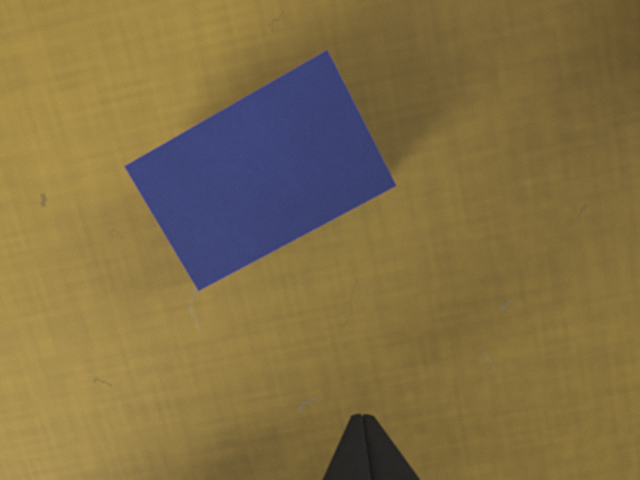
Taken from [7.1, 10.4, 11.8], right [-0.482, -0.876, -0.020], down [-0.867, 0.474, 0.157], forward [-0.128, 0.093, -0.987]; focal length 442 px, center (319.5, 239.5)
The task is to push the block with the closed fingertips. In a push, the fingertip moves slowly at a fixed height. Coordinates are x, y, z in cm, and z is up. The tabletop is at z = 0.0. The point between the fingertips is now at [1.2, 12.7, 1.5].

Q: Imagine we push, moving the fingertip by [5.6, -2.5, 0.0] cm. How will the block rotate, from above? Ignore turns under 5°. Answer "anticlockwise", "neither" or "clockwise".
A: anticlockwise

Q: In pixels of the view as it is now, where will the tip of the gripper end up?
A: [346, 176]

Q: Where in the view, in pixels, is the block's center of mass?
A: [268, 175]

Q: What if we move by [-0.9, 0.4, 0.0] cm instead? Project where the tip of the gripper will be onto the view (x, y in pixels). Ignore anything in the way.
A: [364, 455]
